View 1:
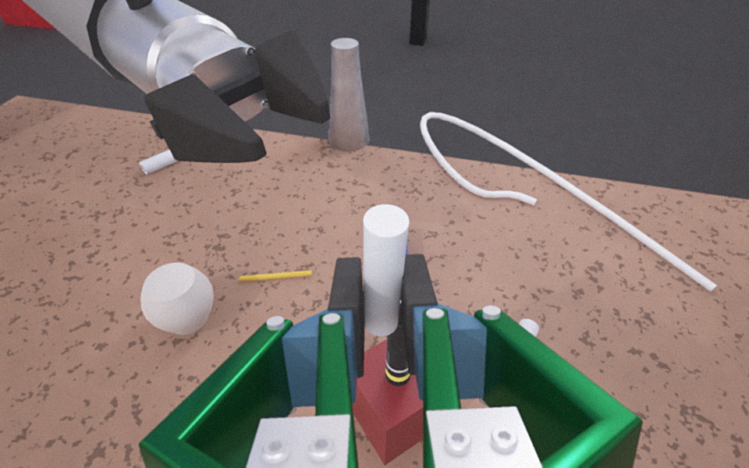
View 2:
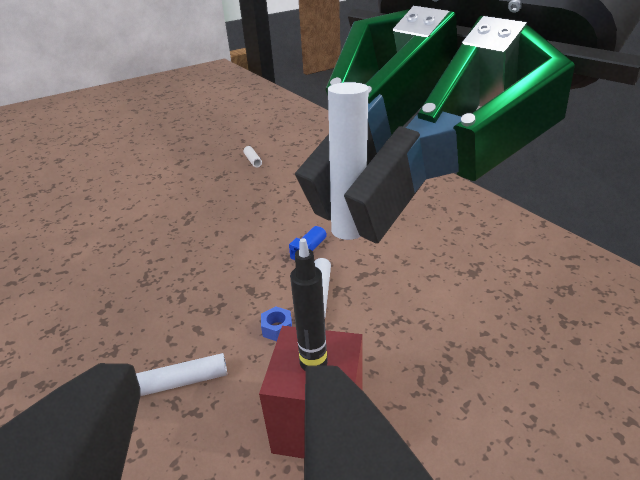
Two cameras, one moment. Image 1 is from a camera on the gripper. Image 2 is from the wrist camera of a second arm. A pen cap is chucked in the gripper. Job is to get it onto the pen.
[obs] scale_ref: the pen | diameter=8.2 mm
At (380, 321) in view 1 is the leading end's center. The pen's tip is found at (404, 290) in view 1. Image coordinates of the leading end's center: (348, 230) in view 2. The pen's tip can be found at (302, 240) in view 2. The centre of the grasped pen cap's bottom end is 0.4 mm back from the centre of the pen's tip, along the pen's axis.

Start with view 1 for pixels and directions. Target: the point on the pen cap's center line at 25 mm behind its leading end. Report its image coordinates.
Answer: (382, 282)
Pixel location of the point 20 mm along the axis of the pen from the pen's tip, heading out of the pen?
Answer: (407, 257)
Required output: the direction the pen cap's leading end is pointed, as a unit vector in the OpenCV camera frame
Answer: [-0.02, 0.68, 0.73]
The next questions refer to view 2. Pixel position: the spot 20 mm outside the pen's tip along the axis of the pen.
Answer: (299, 195)
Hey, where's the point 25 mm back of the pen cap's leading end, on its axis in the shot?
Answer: (348, 172)
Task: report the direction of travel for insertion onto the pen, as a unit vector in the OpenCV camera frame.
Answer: [0.05, 0.81, 0.59]
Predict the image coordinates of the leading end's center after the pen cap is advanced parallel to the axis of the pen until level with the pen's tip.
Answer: (348, 231)
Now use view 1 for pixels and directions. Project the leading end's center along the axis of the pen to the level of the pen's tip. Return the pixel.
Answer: (380, 321)
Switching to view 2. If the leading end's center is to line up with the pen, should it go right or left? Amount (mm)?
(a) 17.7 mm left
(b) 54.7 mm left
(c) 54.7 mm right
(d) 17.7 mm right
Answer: a
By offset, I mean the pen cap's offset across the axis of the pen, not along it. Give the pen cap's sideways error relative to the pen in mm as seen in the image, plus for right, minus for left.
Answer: +17.7 mm
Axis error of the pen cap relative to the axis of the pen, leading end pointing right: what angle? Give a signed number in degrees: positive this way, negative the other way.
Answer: -0.9
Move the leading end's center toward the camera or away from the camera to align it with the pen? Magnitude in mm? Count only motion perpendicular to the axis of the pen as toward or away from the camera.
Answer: 4.1 mm toward
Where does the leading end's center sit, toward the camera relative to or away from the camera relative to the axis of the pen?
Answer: away
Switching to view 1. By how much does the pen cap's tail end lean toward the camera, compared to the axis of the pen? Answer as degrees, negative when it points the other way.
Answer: +2.2
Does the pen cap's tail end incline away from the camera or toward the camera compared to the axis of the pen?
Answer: toward
